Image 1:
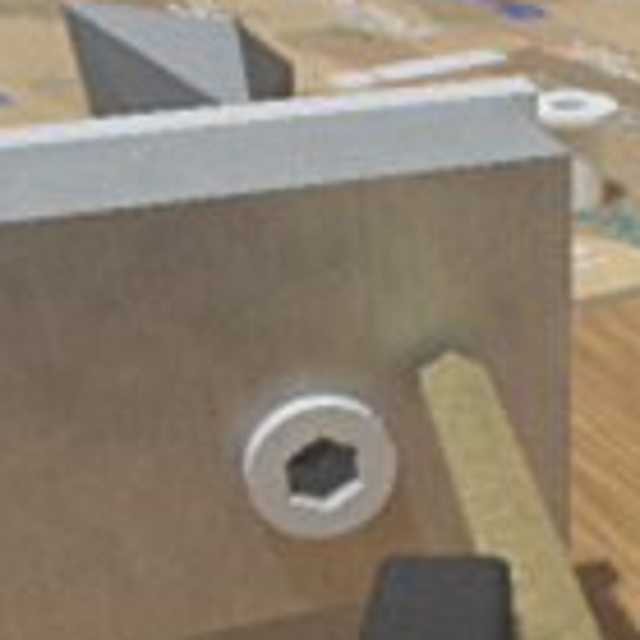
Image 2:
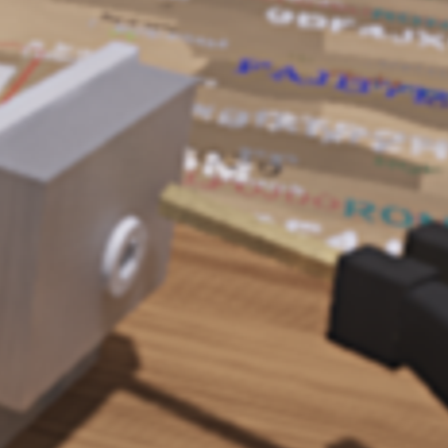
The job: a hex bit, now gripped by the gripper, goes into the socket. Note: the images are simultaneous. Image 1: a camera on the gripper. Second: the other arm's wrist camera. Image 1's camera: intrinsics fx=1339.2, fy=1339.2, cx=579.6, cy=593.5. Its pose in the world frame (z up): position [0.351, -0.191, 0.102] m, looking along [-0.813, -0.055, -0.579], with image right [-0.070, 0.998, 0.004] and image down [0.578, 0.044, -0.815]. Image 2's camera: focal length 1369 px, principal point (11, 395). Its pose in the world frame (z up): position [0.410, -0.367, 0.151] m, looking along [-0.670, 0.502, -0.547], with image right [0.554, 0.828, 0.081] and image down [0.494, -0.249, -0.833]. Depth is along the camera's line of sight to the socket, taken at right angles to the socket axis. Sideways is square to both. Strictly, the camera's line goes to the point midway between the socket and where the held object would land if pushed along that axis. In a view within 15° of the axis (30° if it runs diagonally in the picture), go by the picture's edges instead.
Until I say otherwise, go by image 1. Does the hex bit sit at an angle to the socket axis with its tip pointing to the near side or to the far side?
far side
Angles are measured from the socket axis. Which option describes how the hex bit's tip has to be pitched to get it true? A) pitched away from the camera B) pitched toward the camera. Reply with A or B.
B
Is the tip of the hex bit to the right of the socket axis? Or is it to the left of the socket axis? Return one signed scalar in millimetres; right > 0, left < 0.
14.2
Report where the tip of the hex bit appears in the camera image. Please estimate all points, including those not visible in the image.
(451, 383)
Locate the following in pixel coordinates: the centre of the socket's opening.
(323, 473)
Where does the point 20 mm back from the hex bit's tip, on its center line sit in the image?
(493, 494)
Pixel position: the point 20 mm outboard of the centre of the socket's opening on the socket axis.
(381, 590)
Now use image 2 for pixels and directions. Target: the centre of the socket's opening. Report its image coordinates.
(128, 258)
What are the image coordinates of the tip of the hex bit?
(166, 200)
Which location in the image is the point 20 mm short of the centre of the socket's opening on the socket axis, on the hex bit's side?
(232, 293)
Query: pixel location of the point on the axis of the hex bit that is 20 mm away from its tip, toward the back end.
(262, 237)
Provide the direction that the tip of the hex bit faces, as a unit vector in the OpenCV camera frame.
[-0.78, -0.39, 0.48]
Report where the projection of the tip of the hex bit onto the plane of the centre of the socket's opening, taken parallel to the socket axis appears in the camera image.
(163, 199)
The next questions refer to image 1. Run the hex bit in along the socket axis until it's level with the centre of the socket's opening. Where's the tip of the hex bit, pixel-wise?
(449, 381)
